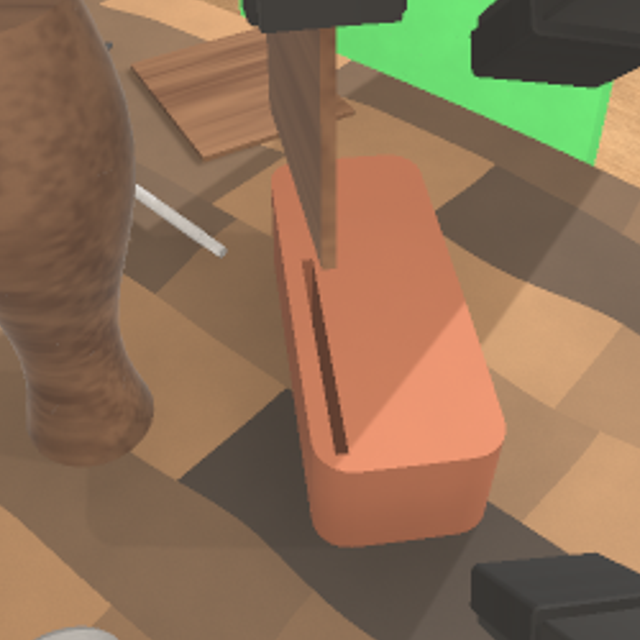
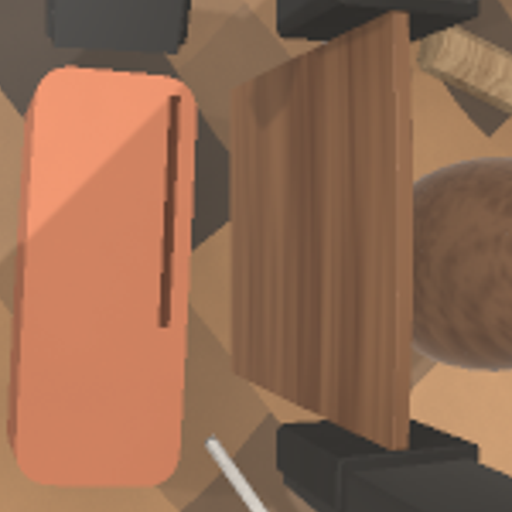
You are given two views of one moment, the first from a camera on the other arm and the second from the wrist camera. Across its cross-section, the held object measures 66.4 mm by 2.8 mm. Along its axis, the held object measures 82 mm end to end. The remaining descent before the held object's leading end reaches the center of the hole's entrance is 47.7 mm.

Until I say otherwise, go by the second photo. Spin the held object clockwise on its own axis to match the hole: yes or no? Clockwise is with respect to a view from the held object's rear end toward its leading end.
Yes

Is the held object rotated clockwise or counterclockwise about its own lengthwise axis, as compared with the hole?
Counterclockwise

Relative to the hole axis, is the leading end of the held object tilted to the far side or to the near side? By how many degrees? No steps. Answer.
Far side, 1°

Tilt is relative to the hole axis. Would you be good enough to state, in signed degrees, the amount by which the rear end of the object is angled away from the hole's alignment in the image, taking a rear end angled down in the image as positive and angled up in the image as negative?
+4°

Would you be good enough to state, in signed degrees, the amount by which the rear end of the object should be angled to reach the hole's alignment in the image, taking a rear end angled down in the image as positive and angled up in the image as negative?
-4°
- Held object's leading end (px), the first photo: [298, 178]
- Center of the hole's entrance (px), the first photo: [322, 347]
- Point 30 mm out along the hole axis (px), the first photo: [323, 260]
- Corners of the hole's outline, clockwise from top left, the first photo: [301, 259], [312, 258], [349, 453], [335, 455]
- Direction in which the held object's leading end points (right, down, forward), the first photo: [0.01, 0.74, 0.68]
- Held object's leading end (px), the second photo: [236, 230]
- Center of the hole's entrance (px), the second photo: [169, 209]
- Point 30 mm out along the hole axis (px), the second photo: [198, 199]
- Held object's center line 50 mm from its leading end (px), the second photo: [321, 230]
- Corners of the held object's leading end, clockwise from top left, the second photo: [229, 89], [240, 90], [240, 371], [229, 371]
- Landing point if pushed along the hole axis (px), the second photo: [183, 242]
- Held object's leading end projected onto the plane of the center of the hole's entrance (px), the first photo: [301, 324]
